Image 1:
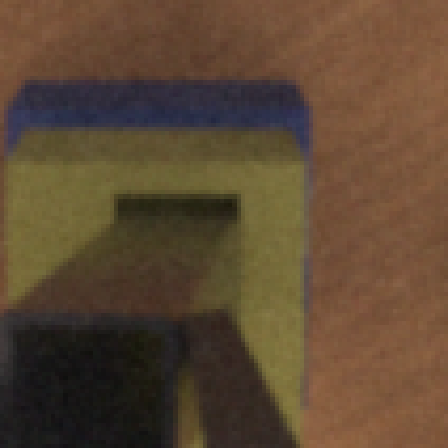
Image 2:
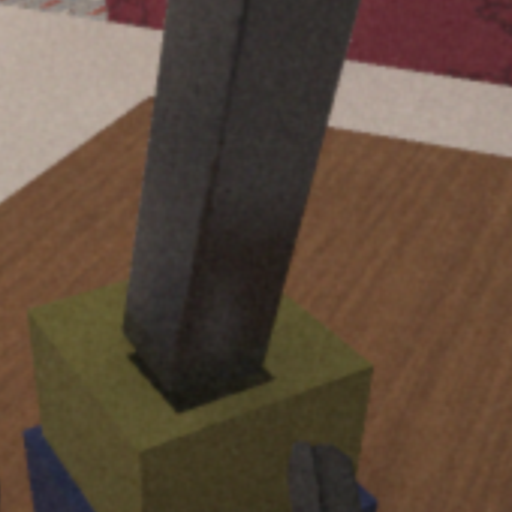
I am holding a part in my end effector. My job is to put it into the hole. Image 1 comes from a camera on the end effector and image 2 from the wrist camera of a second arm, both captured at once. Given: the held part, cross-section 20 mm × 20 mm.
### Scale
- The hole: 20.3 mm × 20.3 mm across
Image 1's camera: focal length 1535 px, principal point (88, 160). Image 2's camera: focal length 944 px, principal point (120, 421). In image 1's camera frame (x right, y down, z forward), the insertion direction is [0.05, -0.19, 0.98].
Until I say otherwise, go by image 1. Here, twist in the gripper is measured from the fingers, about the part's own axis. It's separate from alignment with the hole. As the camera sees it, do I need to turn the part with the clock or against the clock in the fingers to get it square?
against
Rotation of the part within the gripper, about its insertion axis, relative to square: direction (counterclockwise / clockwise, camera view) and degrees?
clockwise, 12.8°
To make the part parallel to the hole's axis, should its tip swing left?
Yes
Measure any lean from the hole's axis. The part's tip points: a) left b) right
b
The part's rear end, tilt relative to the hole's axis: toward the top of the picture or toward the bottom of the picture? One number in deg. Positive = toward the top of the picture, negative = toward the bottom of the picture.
+5.1
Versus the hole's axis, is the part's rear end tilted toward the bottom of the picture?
No
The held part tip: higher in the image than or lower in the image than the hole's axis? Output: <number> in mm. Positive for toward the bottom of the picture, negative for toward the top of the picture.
+3
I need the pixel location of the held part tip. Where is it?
(179, 275)
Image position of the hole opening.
(177, 256)
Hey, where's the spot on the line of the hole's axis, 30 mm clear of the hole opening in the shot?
(178, 309)
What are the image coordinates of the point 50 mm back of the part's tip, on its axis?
(129, 343)
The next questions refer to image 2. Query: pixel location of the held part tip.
(191, 349)
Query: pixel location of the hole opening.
(199, 366)
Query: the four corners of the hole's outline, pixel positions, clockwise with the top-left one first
(125, 355), (218, 324), (276, 379), (177, 414)
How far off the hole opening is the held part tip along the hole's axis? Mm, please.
2 mm
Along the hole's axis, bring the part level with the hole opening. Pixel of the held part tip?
(191, 360)
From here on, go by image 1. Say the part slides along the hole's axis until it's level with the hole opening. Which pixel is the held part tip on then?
(179, 271)
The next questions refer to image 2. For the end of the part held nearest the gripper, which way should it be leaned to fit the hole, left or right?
left
